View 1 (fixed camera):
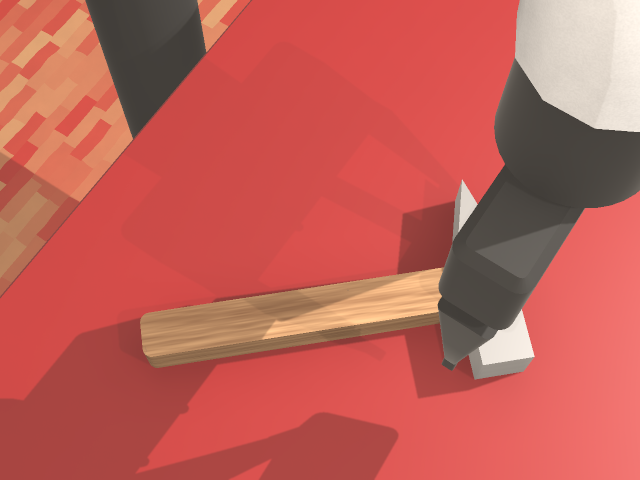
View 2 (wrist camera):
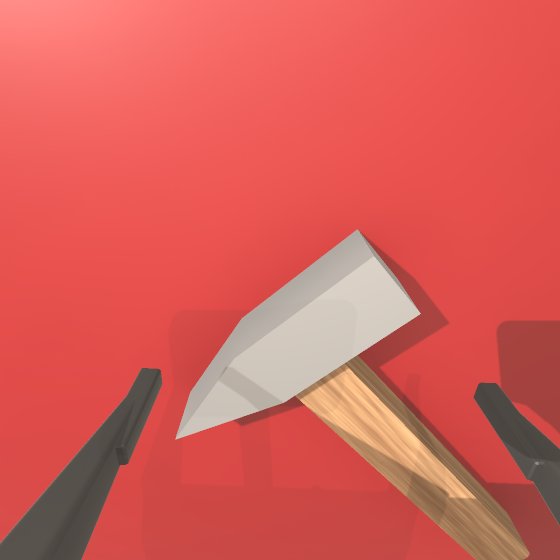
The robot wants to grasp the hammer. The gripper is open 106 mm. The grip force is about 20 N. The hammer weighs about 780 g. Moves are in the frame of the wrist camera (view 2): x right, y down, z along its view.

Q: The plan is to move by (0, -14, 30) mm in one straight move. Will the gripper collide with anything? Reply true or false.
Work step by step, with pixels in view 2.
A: Path of the gripper's tip: (319, 383) to (312, 329)
Height above the table: 54 mm to 21 mm
Nothing is in the way.
Answer: false
